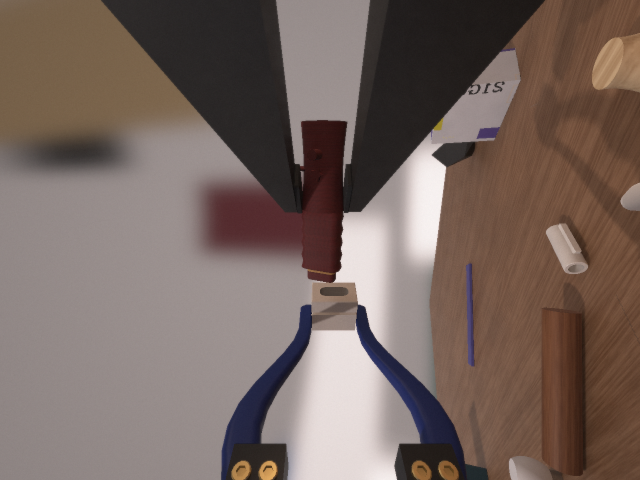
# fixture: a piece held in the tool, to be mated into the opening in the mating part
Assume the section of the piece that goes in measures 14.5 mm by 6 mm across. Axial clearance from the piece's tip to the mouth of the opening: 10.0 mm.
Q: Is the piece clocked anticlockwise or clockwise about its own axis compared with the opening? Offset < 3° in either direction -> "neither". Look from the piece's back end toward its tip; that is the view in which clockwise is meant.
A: clockwise

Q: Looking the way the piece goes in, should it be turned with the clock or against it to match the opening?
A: Against it

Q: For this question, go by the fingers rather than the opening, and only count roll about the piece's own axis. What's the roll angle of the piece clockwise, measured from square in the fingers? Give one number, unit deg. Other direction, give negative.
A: +19.5

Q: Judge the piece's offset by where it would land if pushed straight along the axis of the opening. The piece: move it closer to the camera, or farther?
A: Farther

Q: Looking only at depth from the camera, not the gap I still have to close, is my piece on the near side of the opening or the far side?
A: It's on the near side.

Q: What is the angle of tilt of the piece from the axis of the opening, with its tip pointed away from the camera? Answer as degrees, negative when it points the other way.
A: -14.9

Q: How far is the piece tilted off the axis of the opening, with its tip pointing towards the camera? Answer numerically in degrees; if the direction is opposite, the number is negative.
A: +14.9

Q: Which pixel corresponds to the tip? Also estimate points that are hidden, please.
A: [321, 278]

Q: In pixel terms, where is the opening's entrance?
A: [334, 291]

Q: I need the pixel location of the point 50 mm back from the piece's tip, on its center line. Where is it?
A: [323, 177]

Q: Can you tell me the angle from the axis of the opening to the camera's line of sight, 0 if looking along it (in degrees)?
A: 46.2°

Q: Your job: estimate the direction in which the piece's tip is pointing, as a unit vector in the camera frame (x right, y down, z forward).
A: [-0.01, 0.95, 0.32]

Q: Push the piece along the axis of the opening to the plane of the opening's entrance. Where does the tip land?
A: [321, 293]
